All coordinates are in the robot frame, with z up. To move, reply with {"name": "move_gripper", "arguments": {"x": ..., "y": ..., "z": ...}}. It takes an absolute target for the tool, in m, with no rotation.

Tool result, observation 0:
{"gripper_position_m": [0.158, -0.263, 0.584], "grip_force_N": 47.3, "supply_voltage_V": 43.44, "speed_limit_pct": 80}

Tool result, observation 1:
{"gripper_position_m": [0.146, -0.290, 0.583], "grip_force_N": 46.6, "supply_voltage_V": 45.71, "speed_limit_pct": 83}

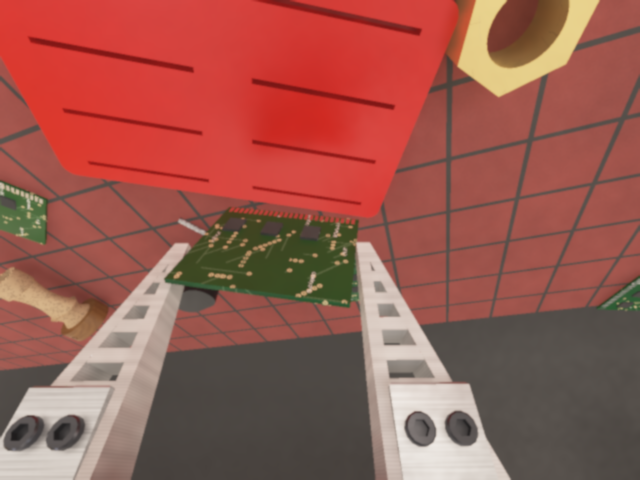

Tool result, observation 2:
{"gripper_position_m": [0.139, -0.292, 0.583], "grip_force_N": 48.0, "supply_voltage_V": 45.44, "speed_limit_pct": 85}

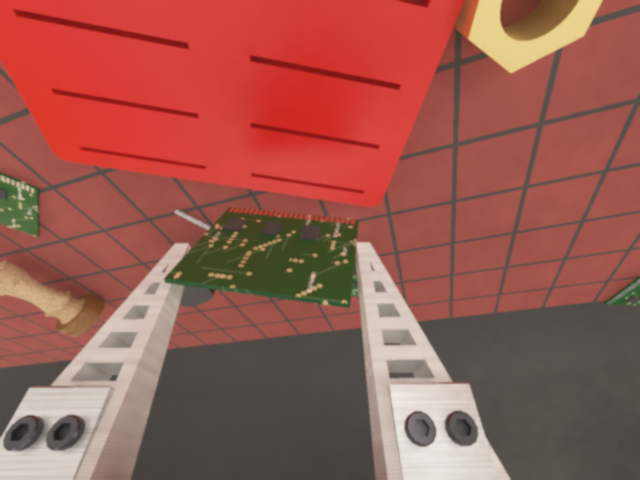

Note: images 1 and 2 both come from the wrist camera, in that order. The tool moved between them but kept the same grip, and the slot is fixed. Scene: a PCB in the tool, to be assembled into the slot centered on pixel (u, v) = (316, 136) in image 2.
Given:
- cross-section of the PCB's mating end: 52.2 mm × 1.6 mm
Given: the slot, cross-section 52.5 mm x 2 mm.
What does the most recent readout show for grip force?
48.0 N
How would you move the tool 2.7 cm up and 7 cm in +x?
{"name": "move_gripper", "arguments": {"x": 0.209, "y": -0.292, "z": 0.610}}
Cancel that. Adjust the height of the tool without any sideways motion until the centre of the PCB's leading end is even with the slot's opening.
{"name": "move_gripper", "arguments": {"x": 0.139, "y": -0.292, "z": 0.558}}
